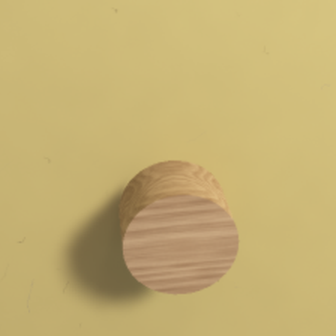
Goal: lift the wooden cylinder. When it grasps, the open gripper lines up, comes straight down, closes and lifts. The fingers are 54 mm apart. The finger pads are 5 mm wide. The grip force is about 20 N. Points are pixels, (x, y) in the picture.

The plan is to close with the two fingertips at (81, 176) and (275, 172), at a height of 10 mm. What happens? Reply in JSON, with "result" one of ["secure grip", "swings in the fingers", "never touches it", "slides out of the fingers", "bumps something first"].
{"result": "slides out of the fingers"}
